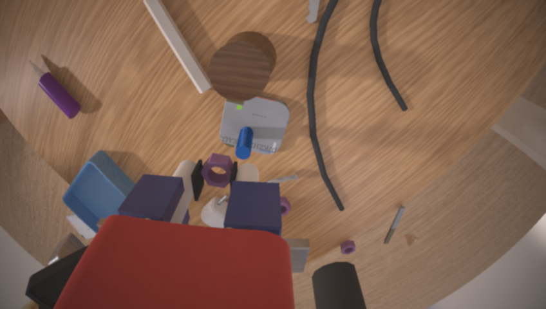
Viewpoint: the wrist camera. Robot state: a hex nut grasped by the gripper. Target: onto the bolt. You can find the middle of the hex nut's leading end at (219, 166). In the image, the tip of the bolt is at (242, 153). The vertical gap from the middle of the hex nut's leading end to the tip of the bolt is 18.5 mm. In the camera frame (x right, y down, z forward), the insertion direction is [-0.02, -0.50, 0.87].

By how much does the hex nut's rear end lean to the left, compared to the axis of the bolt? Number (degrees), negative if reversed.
-1
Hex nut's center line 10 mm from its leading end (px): (217, 175)
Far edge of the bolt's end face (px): (241, 159)
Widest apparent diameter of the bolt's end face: 16 px
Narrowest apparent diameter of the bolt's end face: 14 px
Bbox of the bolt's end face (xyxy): [235, 146, 250, 159]
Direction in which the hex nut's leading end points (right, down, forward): [-0.03, -0.53, 0.85]
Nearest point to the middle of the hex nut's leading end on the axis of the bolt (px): (240, 167)
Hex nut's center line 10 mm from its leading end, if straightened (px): (217, 174)
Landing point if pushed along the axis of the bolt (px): (224, 152)
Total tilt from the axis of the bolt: 2°
